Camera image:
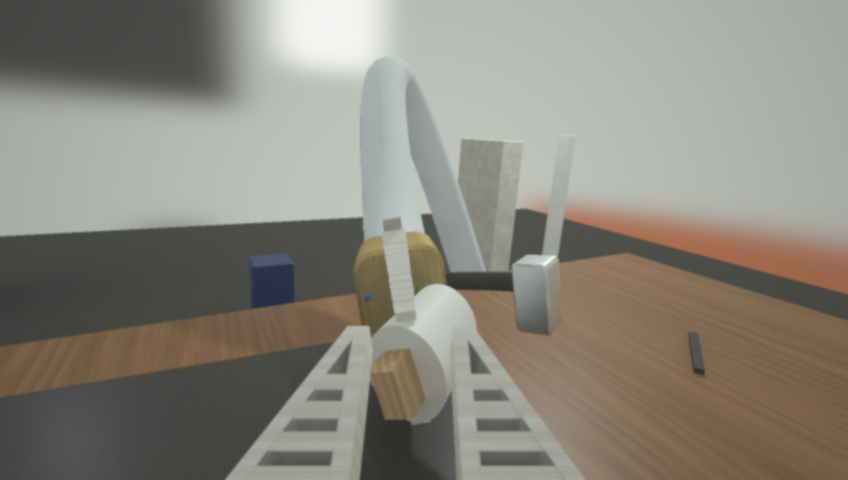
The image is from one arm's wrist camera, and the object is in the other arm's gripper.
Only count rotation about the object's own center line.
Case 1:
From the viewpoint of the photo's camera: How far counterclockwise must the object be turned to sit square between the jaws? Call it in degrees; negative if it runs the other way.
-9.7
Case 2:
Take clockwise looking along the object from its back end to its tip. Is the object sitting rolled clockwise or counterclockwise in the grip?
clockwise
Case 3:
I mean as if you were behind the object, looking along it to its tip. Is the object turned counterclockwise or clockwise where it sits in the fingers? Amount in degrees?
clockwise, 9.7 degrees
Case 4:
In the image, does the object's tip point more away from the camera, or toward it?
toward
